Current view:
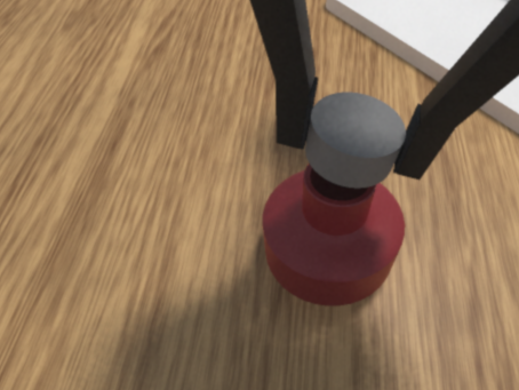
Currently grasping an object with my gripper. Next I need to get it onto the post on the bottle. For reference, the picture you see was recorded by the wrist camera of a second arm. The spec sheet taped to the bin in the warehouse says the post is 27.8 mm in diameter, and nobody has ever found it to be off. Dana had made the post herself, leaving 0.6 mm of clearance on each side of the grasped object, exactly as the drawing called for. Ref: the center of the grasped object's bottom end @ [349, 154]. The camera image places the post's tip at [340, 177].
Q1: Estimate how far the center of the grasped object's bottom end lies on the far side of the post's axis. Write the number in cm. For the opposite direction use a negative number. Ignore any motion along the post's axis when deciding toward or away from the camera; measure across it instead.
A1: 0.24
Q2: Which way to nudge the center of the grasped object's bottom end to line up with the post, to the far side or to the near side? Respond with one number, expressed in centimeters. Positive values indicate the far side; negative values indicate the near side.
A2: -0.24
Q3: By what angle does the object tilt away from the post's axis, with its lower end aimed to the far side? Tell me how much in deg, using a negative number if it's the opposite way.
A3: -2
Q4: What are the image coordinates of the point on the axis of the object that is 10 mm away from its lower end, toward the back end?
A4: [356, 132]
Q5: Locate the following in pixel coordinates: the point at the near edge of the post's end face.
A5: [335, 204]
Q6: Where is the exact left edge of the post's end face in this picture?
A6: [305, 171]
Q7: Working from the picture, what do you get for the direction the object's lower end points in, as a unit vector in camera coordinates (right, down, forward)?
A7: [-0.14, 0.51, 0.85]
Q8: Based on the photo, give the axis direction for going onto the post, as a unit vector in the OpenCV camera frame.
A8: [-0.04, 0.50, 0.86]
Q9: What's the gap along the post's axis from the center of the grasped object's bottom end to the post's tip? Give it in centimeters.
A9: 0.93 cm
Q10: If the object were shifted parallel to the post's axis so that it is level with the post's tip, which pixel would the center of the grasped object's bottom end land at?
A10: [346, 173]
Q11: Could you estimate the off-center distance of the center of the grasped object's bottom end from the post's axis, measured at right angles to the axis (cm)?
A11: 0.30
